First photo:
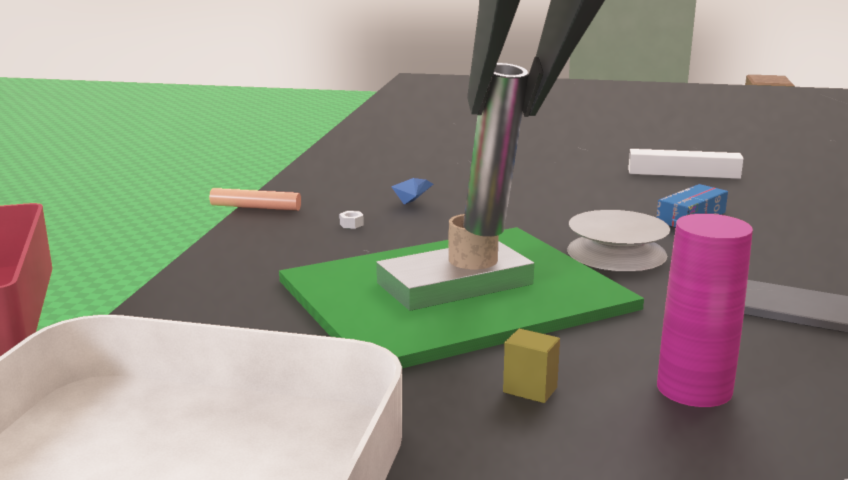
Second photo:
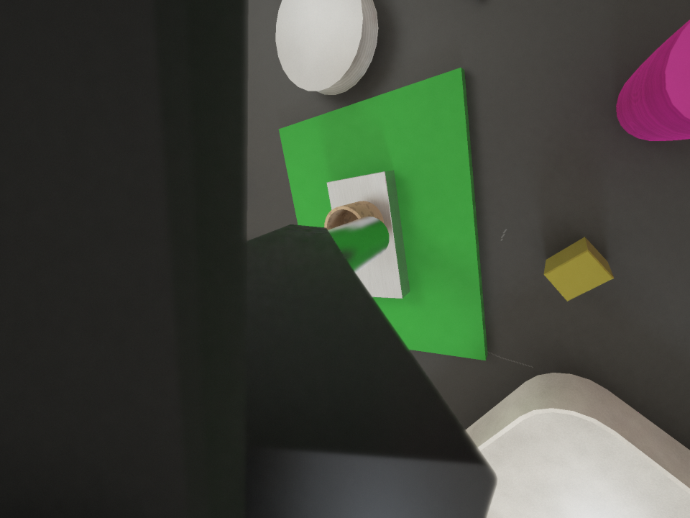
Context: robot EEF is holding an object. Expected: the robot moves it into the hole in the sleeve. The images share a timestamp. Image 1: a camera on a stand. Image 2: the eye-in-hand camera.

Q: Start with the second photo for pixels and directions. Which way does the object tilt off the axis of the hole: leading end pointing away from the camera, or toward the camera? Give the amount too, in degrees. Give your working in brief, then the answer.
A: If it were straight, the object would be seen about 31° from end-on
It's seen about 22° from end-on
Its tail end leans 31 - 22 = 9° toward the camera, so its leading end points away from the camera
=> away, 9°

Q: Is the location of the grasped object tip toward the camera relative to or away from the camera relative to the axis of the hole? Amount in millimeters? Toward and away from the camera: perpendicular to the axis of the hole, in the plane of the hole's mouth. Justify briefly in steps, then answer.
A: The second photo: leading end at (369, 237), hole at (344, 230)
The first photo: leading end at (483, 226), hole at (473, 221)
Let g be the gap along the axis, d the offset away from the second photo's camera, and s the offset downward in the second photo
s ≈ 9.6 mm
In the second photo it looks -12.6 mm out along the axis: 0.57 g + 0.82 d - 0.03 s = -12.6
In the first photo it looks -3.0 mm out along the axis: 0.94 g + 0.23 d - 0.24 s = -3.0
Solving: g = 3.5 mm, d = -17.5 mm
=> toward, 17.5 mm
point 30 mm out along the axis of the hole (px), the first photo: (474, 175)
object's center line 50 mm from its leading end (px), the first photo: (494, 149)
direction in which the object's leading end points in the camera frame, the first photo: [-0.10, 0.87, 0.48]
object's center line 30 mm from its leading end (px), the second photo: (349, 247)
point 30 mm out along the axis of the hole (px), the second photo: (315, 241)
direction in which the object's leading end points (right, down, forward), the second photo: [0.40, -0.24, 0.89]
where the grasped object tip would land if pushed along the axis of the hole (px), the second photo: (372, 235)
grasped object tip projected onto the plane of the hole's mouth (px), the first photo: (483, 232)
